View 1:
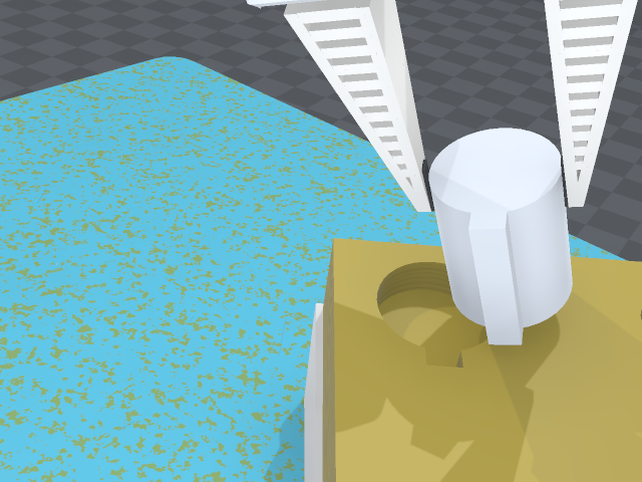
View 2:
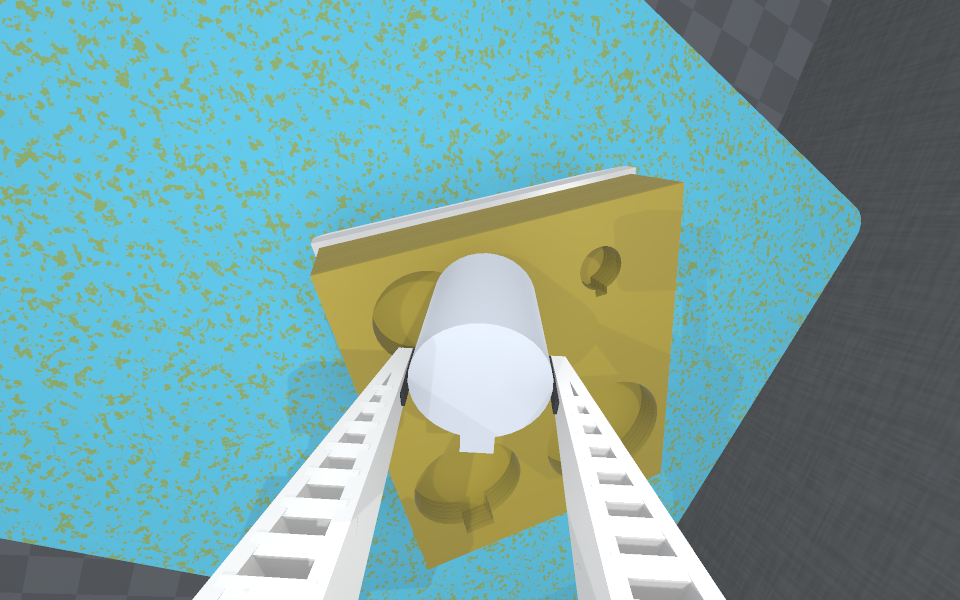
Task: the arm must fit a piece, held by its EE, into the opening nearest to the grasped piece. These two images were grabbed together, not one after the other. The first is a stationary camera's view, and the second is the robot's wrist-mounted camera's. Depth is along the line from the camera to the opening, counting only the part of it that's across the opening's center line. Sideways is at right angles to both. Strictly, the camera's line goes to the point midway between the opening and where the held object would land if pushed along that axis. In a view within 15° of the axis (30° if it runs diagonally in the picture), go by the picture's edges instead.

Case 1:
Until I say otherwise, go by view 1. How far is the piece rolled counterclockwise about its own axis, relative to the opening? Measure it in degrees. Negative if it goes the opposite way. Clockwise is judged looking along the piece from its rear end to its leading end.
-11.7
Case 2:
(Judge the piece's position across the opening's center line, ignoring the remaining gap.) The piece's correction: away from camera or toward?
Toward the camera.
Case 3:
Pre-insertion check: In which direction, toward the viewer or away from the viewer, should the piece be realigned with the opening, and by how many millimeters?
Toward the viewer, 12 mm
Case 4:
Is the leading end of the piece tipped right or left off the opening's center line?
right
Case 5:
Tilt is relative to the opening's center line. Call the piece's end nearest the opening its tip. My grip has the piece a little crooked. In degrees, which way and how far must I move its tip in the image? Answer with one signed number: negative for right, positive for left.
17.9°
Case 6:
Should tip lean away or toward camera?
toward
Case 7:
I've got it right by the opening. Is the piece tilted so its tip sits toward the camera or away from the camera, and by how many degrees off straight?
Tip away from the camera, 5.8°
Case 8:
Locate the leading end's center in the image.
[511, 284]
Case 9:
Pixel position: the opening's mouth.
[438, 304]
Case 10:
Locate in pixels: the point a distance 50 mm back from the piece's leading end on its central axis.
[495, 172]
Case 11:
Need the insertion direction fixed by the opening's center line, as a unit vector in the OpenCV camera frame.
[-0.11, 0.73, 0.68]
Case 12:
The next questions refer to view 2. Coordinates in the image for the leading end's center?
[484, 301]
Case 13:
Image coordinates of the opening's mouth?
[425, 319]
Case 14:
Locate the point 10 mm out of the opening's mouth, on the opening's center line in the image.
[429, 330]
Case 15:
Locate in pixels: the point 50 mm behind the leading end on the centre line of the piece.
[480, 382]
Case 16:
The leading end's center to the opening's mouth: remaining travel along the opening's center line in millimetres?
8 mm
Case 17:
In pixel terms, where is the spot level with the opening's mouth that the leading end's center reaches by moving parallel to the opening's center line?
[478, 293]
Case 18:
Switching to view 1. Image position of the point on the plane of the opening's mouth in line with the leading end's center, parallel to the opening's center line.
[506, 300]
